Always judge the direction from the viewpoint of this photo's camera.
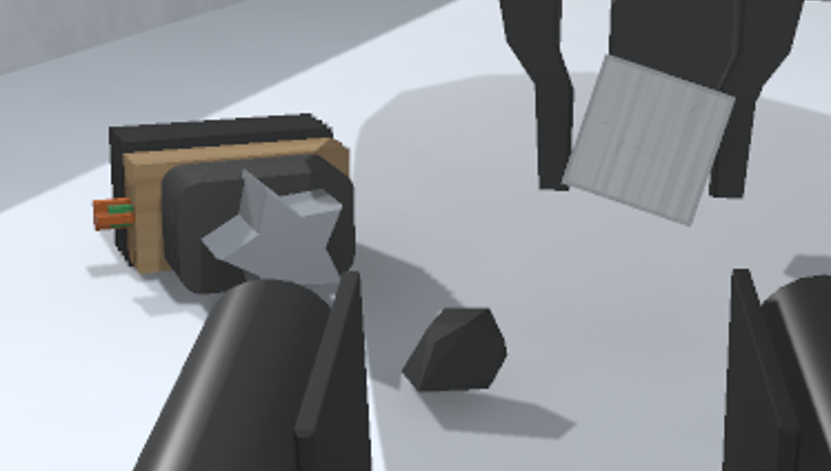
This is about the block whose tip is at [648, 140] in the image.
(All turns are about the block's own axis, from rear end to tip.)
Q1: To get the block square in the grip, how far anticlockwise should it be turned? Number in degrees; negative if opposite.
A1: 16
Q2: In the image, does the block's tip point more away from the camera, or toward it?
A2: Toward
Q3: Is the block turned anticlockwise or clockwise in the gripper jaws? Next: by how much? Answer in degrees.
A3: 16° clockwise
